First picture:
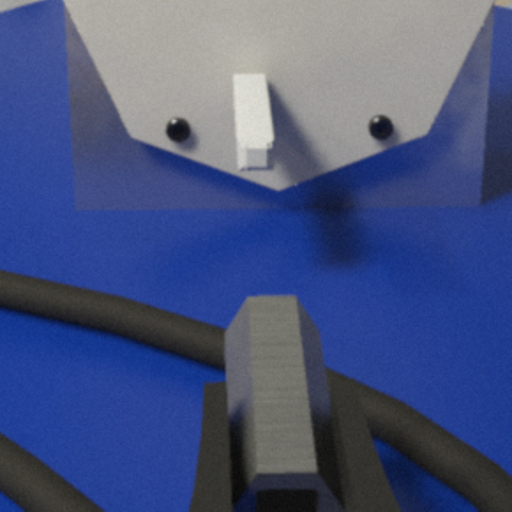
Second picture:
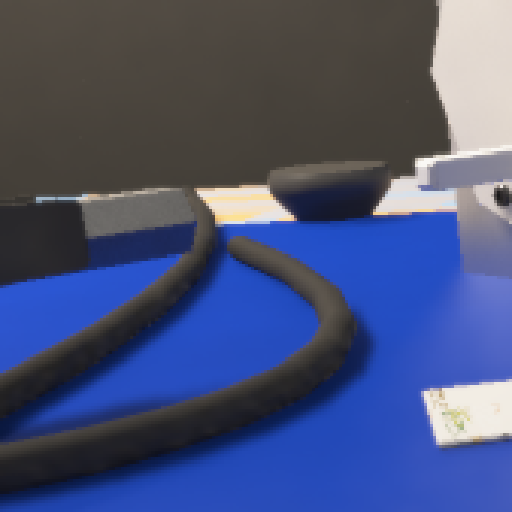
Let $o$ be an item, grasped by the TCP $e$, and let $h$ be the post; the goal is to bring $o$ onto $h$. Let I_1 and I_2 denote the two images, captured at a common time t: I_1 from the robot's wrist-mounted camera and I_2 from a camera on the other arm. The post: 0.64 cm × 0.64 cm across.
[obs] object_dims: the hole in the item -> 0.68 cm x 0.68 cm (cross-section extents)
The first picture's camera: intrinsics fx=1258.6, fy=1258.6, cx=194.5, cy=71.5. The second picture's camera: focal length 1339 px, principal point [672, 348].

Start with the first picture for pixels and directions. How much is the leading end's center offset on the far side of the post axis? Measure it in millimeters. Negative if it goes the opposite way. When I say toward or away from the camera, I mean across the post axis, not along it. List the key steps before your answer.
The first picture: leading end at [272, 330], post at [256, 157]
The second picture: leading end at [179, 219], post at [422, 176]
Let g be the gap along the axis, d the offset away from the first picture's camera, and s the offset to the right in the first picture
s ≈ -0.1 mm
In the first picture it looks 23.4 mm out along the axis: 0.42 g + 0.91 d = 23.4
In the second picture it looks 42.2 mm out along the axis: 0.79 g + 0.02 d - 0.61 s = 42.2
Solving: g = 53.3 mm, d = 1.1 mm
Final answer: 1.1
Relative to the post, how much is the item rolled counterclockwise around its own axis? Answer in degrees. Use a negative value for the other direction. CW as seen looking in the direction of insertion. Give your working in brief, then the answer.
Across its leading end, its midline runs from [227, 331] to [316, 329]
Matched to the post, that would run from [227, 330] to [316, 330]
So it's rolled about 1° counterclockwise
Final answer: 1
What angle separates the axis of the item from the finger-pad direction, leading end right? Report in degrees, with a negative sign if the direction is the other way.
1
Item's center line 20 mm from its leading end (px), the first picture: [279, 421]
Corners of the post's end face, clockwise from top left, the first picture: [241, 144], [271, 143], [271, 170], [241, 171]
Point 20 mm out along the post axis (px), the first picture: [261, 209]
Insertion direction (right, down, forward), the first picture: [0.01, -0.35, 0.94]
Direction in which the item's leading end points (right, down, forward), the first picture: [0.01, -0.35, 0.94]
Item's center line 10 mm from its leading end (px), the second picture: [123, 228]
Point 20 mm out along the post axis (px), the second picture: [339, 188]
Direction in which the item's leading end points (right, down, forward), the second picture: [0.66, -0.21, 0.72]
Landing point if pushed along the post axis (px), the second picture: [423, 181]
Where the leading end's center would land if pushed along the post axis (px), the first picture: [256, 163]
